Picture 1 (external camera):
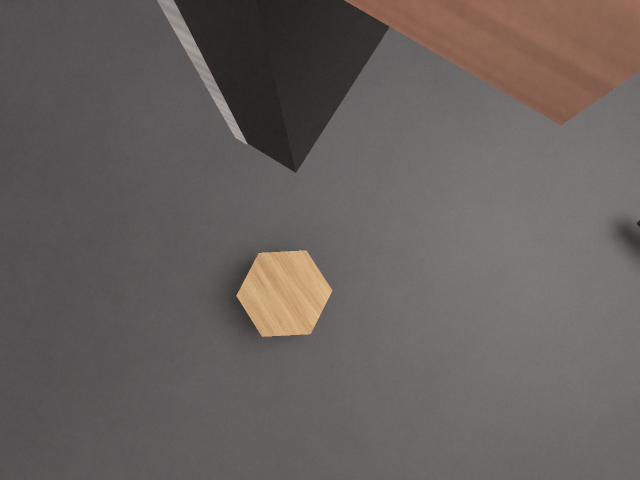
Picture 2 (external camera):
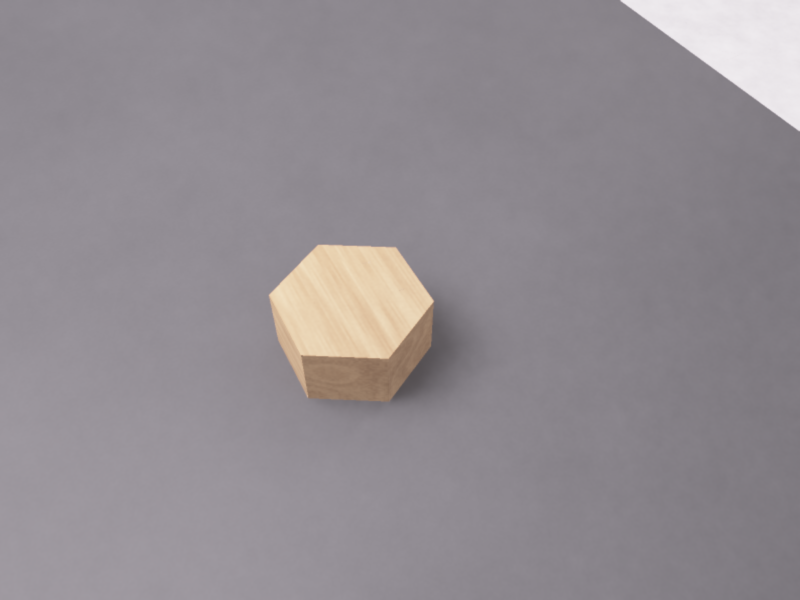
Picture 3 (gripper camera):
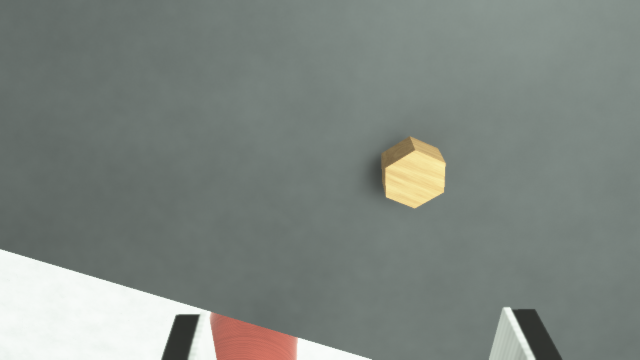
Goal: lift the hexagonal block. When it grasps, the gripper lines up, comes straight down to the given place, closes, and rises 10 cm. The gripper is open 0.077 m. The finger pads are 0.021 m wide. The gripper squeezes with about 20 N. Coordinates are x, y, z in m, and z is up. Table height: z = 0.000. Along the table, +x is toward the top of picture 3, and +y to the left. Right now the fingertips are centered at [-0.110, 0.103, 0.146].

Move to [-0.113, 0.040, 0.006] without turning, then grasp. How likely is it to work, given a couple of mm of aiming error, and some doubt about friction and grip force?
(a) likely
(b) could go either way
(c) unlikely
c

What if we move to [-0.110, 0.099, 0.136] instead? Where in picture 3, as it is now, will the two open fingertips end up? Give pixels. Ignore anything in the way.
[233, 312] and [499, 308]

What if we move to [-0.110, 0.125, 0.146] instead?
[133, 338] and [416, 334]

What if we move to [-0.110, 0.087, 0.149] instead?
[270, 348] and [558, 344]

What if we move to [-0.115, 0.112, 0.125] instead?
[198, 297] and [441, 294]

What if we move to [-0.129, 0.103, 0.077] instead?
[248, 239] and [431, 236]

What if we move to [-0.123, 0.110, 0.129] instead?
[207, 323] and [448, 320]
